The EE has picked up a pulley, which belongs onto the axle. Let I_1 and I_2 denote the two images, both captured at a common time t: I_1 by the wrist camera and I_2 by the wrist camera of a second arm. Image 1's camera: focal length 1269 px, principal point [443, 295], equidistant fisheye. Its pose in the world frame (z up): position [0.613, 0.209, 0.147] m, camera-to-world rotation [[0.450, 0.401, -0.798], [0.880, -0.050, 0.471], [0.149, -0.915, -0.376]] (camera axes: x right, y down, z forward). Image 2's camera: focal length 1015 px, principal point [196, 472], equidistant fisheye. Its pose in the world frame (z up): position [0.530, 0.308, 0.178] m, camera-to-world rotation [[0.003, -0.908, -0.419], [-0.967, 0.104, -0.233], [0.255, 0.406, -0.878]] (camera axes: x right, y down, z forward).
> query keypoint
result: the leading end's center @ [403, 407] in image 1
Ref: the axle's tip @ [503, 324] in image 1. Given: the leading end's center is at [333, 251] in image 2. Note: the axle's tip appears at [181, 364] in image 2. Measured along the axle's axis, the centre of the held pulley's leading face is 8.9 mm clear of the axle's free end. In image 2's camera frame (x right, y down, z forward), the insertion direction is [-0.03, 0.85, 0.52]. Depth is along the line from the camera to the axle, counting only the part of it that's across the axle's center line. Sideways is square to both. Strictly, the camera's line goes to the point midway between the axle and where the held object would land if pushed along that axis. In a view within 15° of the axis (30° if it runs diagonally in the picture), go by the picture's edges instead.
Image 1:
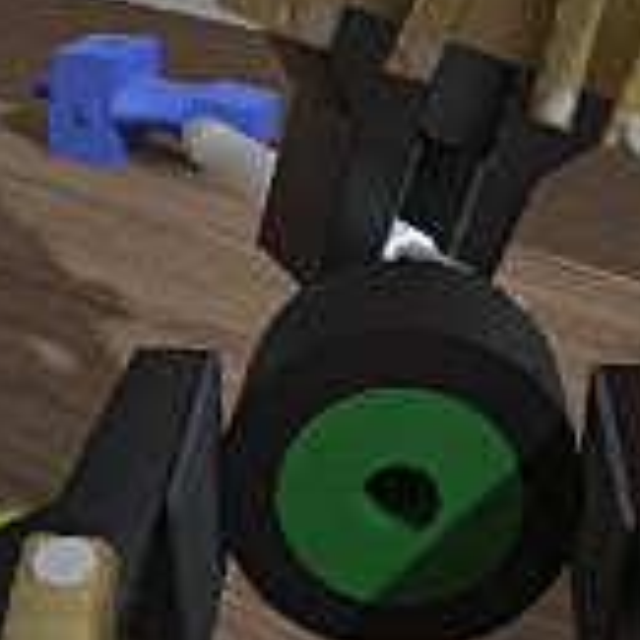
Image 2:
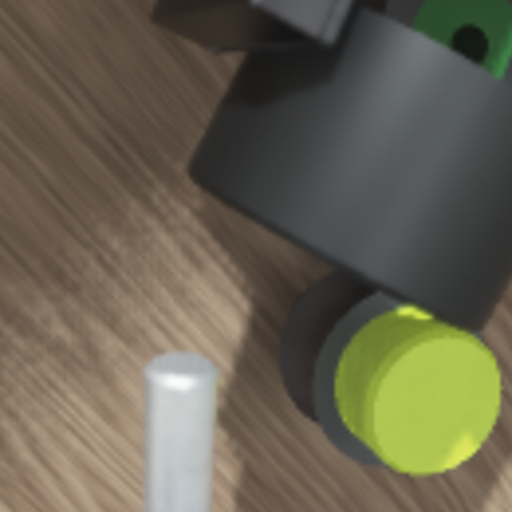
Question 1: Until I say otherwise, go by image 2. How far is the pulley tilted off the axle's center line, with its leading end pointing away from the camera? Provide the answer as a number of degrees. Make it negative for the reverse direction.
-12
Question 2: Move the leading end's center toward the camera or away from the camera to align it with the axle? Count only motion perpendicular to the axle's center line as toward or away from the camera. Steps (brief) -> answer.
Image 2: leading end at [333, 251], axle at [181, 364]
Image 1: leading end at [403, 407], axle at [503, 324]
Let g be the gap along the axis, d the offset away from image 2's camera, and s the offset to the right in image 2
s ≈ 14.3 mm
In image 2 it looks 12.1 mm out along the axis: 0.91 g + 0.42 d - 0.03 s = 12.1
In image 1 it looks 13.3 mm across the axis (down is positive): 0.98 d + 0.19 s = 13.3
Solving: g = 8.8 mm, d = 10.8 mm
Final answer: toward
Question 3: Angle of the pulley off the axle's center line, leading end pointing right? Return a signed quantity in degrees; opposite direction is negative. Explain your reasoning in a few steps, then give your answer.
Leading end at [333, 251]
20 mm back along its center line: [426, 80]
If it were straight, that would be at [349, 57]
The difference has a component of 83.2 px right
At about 10.14 px/mm, that's 83.2 / 10.14 = 8.2 mm
Its rear end leans asin(8.2 / 20) = 24° that way, so its leading end points left
Final answer: -24
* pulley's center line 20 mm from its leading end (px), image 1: [400, 494]
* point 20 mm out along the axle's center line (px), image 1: [598, 382]
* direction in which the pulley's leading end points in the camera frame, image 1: [-0.01, -0.32, 0.95]
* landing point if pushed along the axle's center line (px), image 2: [325, 330]
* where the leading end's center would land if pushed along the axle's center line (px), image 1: [368, 378]
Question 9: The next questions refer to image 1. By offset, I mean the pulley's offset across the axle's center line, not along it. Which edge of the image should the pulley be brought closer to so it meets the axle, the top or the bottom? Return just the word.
top
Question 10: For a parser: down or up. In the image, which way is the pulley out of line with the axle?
down
